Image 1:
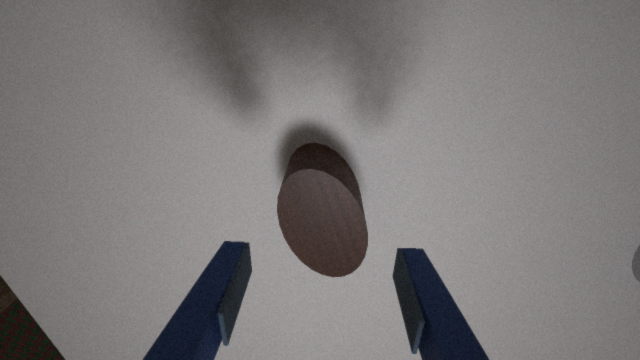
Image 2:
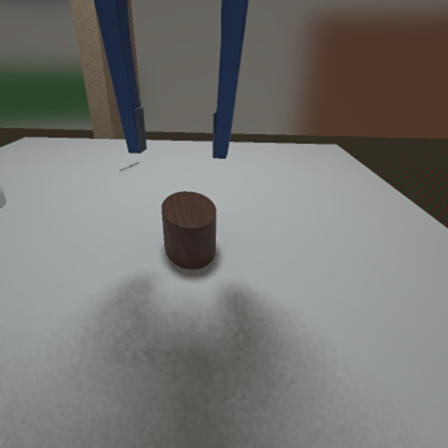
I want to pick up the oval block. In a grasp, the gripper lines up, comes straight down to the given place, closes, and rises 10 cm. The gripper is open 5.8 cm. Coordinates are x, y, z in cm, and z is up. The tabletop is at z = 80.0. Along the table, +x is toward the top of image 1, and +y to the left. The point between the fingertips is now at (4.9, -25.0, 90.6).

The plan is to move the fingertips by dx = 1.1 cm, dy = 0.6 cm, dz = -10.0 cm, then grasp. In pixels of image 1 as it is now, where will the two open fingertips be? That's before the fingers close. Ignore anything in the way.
(275, 146) and (359, 149)

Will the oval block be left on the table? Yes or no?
Yes
